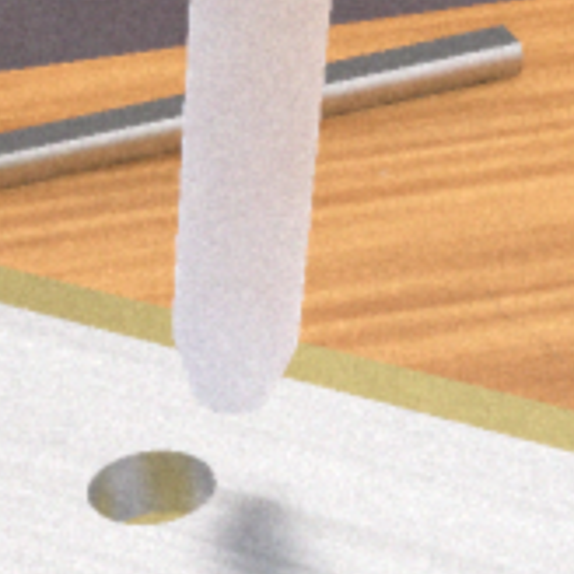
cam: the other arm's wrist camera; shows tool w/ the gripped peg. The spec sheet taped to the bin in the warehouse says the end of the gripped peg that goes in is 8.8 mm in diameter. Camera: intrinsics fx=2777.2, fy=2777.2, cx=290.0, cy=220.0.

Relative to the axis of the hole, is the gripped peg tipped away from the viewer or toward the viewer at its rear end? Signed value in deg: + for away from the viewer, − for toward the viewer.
-13
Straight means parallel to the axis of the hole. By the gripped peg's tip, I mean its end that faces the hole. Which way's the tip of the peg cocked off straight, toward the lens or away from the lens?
Away
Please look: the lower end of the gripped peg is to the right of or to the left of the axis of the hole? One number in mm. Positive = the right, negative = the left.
6.5
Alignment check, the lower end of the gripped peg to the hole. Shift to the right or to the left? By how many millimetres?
left, 6.5 mm
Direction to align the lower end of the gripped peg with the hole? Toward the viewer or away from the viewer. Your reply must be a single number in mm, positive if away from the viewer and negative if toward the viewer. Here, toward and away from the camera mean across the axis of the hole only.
-3.4
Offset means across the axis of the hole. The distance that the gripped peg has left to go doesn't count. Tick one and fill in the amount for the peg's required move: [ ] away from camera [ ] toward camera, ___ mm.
Toward camera, 3.4 mm
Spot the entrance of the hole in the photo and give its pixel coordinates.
(151, 487)
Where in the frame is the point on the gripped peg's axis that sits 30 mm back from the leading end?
(256, 54)
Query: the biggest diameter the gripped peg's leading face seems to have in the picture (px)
83 px
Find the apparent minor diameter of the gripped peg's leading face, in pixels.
59 px
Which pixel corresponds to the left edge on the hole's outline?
(86, 494)
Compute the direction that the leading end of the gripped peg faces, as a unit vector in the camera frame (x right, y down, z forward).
[-0.07, 0.74, 0.67]
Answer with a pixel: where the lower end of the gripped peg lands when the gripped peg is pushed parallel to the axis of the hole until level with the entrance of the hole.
(238, 449)
